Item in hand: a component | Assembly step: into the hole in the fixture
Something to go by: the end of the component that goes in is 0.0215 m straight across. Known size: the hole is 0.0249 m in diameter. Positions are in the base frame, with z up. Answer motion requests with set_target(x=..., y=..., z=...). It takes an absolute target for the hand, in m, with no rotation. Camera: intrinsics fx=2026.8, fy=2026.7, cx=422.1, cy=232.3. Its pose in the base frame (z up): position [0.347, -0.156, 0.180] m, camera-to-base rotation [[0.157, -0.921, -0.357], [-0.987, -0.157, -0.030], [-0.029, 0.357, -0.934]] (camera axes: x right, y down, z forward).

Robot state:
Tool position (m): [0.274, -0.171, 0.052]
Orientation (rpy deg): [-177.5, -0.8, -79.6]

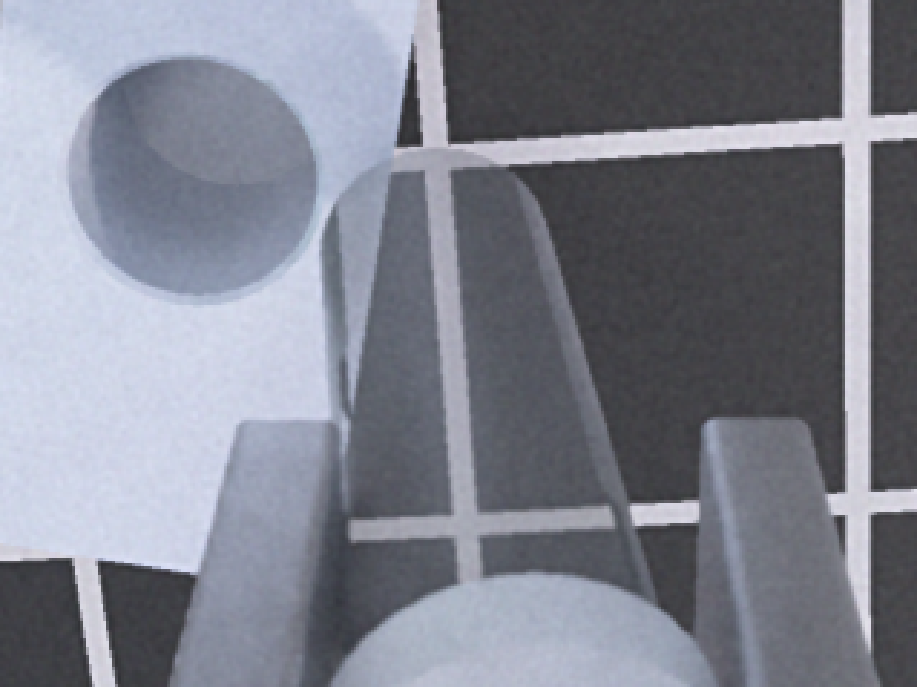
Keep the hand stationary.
set_target(x=0.274, y=-0.171, z=0.052)
